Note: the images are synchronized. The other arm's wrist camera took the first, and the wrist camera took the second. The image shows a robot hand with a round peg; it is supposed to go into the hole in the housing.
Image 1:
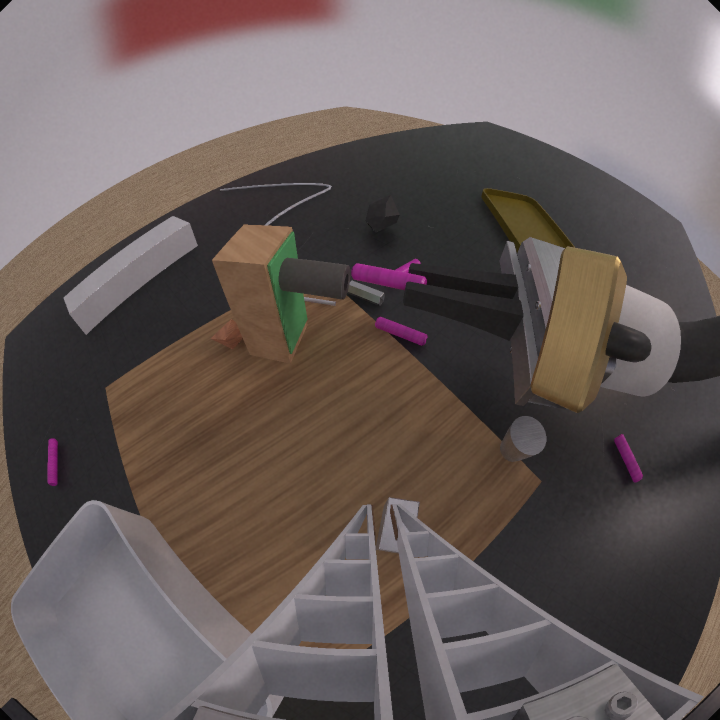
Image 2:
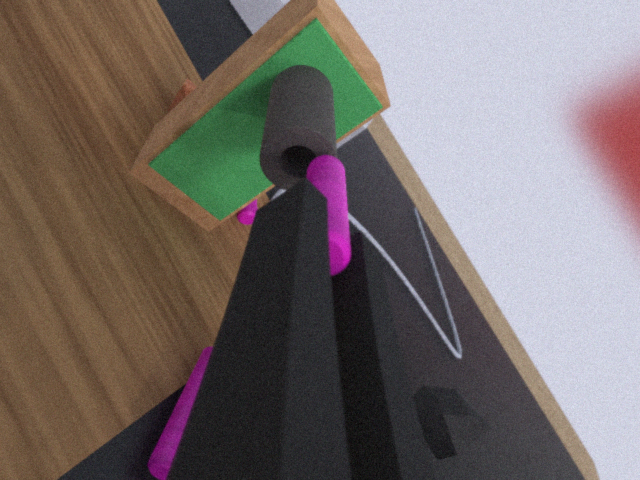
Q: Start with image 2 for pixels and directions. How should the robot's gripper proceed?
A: Swing the round peg's back end 2.1° right and 14.7° away from the camera, pivoting on its leading end. Shift the round peg 0.0079 m left. Then push it straight in.
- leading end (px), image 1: (354, 271)
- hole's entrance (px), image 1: (346, 282)
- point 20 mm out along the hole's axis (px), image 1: (377, 287)
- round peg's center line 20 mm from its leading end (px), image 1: (383, 276)
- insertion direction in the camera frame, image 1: [-0.97, -0.19, 0.12]
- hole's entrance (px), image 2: (298, 162)
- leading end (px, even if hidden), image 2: (326, 171)
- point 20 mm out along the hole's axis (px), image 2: (296, 206)
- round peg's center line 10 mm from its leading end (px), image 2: (325, 184)
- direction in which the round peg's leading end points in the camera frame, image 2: [0.03, -0.49, 0.87]
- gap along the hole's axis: 0.0038 m
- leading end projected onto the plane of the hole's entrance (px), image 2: (325, 163)
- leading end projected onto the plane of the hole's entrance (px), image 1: (348, 270)
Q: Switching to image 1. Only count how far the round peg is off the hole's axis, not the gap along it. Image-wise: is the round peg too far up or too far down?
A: Too far up
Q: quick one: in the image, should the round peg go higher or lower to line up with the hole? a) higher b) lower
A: b
